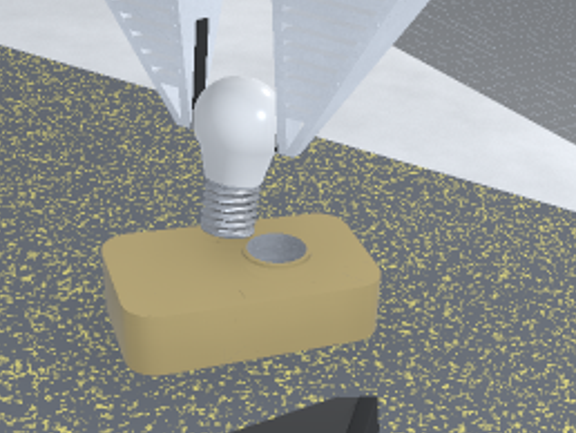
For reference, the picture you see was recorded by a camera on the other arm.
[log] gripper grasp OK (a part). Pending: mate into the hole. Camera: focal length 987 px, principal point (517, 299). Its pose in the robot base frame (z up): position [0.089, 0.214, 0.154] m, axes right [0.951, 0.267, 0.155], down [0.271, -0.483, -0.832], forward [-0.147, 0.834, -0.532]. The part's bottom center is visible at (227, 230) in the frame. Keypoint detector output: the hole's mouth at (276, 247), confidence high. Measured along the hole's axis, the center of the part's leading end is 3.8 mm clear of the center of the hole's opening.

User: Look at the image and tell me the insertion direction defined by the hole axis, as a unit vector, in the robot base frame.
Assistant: [0.00, 0.00, -1.00]

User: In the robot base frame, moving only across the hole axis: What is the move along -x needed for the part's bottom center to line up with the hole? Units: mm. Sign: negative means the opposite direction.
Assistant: -12.0

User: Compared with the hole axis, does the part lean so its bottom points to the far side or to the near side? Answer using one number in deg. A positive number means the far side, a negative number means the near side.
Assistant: -10

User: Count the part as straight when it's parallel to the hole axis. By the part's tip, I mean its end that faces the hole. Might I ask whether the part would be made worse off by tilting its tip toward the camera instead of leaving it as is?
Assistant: Yes

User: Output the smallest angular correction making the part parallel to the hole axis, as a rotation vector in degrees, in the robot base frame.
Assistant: [12, -1, 0]

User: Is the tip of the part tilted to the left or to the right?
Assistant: The tip is tilted to the left.
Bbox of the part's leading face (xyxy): [200, 220, 253, 239]
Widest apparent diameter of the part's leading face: 54 px
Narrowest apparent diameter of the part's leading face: 17 px
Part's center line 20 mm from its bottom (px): (236, 155)
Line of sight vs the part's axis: 70 deg
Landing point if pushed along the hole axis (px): (227, 242)
